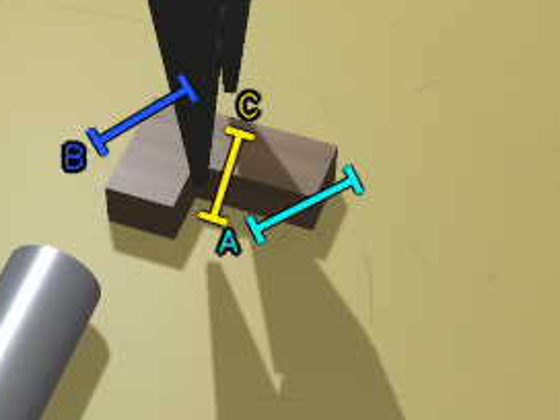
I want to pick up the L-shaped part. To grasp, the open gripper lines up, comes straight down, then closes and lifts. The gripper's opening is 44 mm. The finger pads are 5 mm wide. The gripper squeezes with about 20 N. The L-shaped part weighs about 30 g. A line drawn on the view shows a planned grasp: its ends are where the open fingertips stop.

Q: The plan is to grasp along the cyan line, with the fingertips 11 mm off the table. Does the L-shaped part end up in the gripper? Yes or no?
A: No
